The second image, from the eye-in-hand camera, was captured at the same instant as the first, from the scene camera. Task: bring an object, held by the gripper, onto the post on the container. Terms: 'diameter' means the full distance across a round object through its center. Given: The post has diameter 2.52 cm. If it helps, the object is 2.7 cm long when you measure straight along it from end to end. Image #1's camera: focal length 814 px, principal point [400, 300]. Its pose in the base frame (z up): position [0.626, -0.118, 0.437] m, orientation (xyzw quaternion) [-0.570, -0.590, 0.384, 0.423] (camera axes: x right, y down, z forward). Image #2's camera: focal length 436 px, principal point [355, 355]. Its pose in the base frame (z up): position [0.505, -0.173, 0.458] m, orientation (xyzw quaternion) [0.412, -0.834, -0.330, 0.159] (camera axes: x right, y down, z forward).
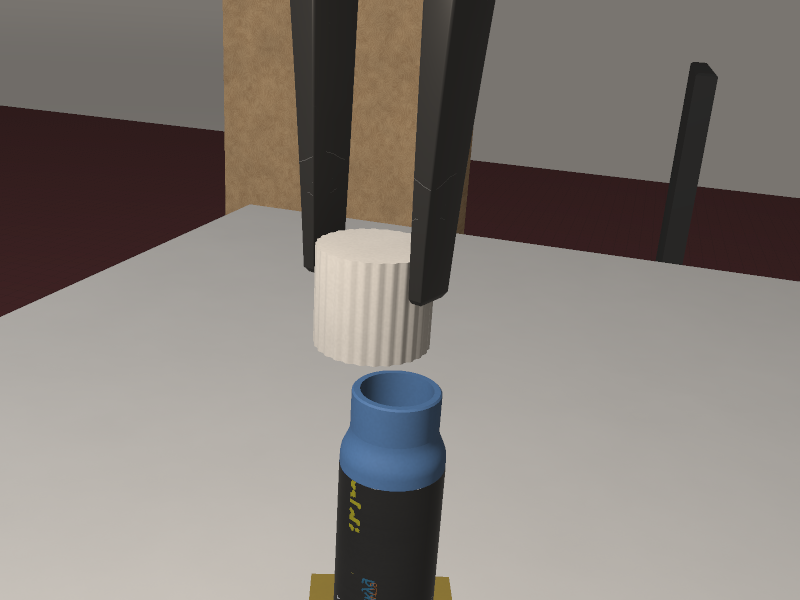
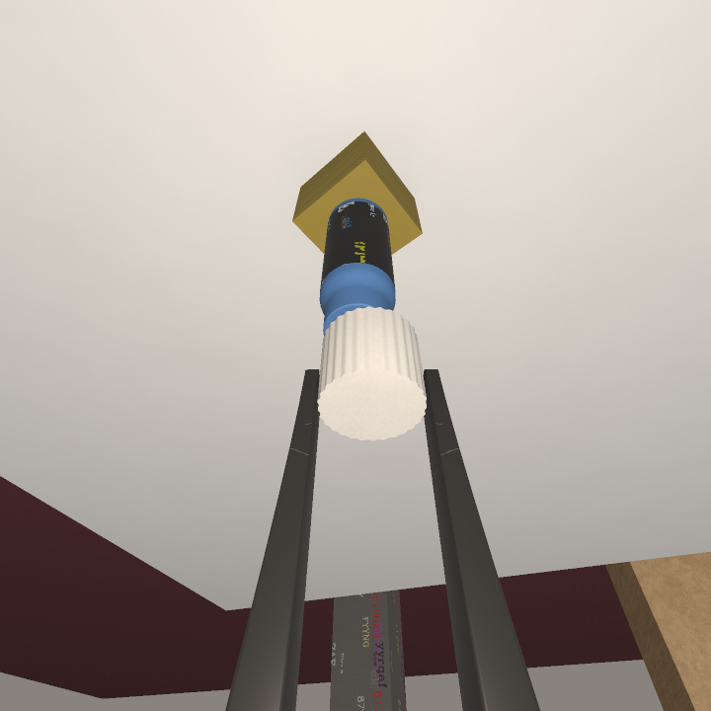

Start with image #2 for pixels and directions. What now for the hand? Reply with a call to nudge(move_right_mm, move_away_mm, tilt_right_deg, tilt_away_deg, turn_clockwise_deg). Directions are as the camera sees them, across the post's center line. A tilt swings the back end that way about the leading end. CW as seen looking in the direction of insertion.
nudge(-4.3, 7.3, 0, 0, 0)
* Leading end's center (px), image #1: [371, 341]
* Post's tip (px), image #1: [397, 389]
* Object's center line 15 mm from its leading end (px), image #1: [374, 288]
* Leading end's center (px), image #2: [370, 344]
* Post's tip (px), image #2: [357, 332]
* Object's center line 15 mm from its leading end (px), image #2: [371, 377]
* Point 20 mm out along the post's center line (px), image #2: [357, 371]
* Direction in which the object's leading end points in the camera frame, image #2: [0.00, -0.68, 0.73]
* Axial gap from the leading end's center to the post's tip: 15.2 mm
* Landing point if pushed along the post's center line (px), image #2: [369, 316]
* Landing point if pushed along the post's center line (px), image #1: [368, 393]
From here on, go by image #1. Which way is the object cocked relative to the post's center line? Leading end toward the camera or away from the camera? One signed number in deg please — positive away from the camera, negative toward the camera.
0
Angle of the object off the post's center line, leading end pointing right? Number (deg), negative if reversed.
0
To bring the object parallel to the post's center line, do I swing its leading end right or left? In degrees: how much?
0°
